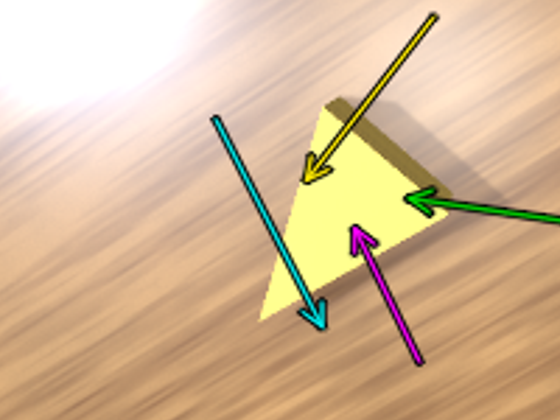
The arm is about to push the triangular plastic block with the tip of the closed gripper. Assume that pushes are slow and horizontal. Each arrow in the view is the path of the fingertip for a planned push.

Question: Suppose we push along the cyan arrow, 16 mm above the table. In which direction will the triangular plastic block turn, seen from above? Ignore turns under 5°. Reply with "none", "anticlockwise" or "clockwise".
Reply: anticlockwise
